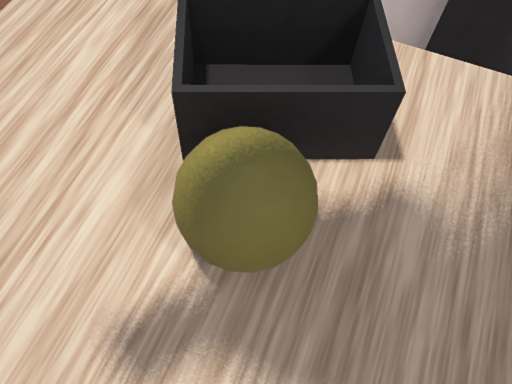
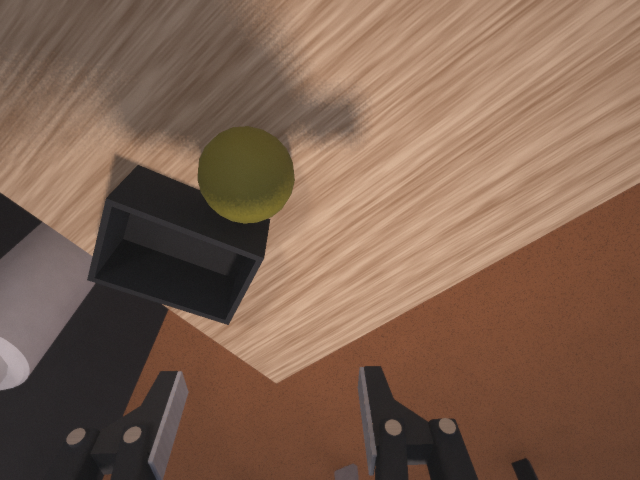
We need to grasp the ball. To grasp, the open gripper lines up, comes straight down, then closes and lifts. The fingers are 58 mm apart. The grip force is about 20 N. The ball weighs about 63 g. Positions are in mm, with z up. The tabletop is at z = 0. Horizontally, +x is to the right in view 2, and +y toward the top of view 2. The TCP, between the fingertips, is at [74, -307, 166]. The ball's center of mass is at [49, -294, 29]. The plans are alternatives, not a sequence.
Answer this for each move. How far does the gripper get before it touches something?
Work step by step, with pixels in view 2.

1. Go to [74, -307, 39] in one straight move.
Path of the gripper's tip: [272, 379] to [287, 202]
Height above the table: 166 mm to 39 mm
After 111 mm, a finger hits the ball at [234, 208].
Answer: About 111 mm

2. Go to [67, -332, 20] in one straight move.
Path of the gripper's tip: [272, 379] to [281, 220]
Height above the table: 166 mm to 20 mm
After 119 mm, a finger hits the tray at [232, 245].
Answer: About 119 mm

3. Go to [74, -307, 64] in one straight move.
Path of the gripper's tip: [272, 379] to [286, 222]
Height above the table: 166 mm to 64 mm
Nothing is in the way.
Answer: All the way

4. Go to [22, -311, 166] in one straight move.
Path of the gripper's tip: [272, 379] to [120, 390]
Height above the table: 166 mm to 166 mm
Nothing is in the way.
Answer: All the way

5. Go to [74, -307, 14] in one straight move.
Path of the gripper's tip: [272, 379] to [289, 184]
Height above the table: 166 mm to 14 mm
After 110 mm, a finger hits the ball at [234, 208].
Answer: About 110 mm
